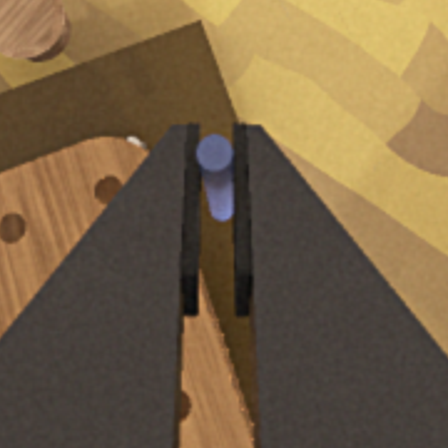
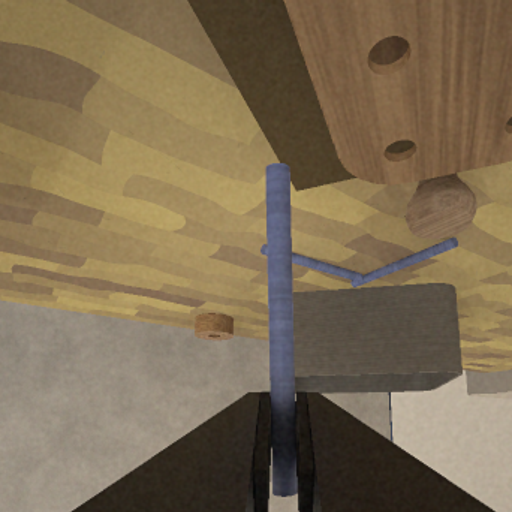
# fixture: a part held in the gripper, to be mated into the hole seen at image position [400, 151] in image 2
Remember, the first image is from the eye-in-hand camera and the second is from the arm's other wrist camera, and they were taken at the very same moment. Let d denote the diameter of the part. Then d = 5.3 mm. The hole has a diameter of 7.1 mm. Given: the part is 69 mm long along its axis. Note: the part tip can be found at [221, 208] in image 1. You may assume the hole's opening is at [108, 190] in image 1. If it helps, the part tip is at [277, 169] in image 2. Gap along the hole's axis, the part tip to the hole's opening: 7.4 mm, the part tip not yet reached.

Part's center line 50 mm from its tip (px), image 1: [217, 173]
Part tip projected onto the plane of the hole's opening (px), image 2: [277, 139]
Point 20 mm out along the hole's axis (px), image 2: [405, 232]
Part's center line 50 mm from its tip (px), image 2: [282, 402]
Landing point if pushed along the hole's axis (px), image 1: [221, 207]
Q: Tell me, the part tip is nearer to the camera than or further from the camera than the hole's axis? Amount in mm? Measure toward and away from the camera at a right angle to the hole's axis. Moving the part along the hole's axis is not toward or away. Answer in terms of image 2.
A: Nearer, 8.4 mm
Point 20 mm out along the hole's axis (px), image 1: [95, 191]
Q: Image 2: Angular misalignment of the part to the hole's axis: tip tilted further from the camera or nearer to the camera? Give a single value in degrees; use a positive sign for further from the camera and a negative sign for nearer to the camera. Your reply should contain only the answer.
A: -8.8
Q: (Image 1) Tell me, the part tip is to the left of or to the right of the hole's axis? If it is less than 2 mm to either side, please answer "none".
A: Right
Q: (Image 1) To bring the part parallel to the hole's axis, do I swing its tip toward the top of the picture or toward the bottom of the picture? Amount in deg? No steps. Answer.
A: Up, 8.7°
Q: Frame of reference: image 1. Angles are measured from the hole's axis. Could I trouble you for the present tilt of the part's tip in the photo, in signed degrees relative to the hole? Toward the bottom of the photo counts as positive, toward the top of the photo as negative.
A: +8.7°
